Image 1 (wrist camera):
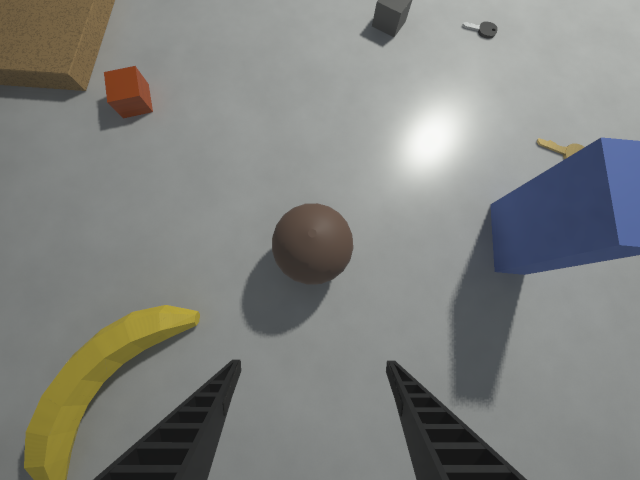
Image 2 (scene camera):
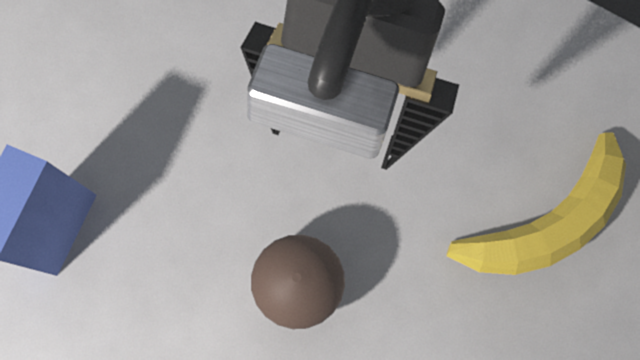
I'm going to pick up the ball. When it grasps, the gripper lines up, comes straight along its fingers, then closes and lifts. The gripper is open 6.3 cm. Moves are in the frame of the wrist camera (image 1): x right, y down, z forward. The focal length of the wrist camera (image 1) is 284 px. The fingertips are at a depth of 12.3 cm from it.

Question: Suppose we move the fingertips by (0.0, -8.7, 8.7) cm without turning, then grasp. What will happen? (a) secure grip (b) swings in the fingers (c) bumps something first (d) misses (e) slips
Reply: d

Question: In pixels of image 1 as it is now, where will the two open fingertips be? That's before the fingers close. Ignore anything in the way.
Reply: (273, 195) and (358, 196)

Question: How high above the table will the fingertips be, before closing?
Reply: 5.2 cm
